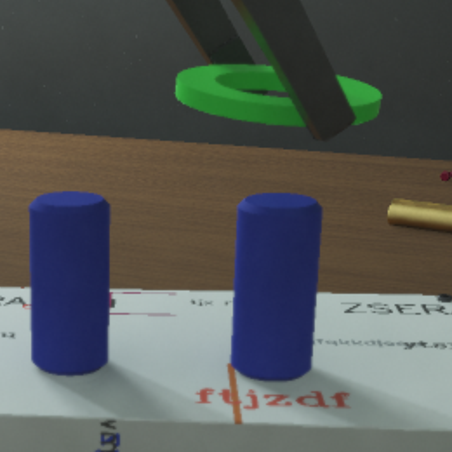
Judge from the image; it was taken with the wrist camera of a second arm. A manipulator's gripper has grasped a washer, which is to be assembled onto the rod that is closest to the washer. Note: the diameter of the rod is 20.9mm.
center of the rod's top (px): (280, 200)
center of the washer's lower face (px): (275, 102)
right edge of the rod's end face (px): (316, 201)
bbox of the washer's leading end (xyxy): [176, 81, 378, 127]
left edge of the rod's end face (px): (244, 199)
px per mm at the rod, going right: 4.1
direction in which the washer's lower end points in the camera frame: [-0.05, 0.91, 0.41]
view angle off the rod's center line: 78°
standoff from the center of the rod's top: 23.4 mm
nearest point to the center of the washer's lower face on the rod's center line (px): (285, 105)

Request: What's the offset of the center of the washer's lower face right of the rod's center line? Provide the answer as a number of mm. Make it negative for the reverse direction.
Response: -2.6

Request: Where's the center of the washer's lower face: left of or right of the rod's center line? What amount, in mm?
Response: left, 2.6 mm

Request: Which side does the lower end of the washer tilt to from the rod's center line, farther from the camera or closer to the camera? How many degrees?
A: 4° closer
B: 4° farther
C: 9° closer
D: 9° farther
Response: B

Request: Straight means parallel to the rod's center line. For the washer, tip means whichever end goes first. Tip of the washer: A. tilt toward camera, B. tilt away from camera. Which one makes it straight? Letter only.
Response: A

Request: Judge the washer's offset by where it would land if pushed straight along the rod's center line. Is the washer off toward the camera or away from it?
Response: away

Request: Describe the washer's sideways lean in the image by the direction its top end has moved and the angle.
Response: Right, 5°
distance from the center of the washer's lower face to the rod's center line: 5.9 mm
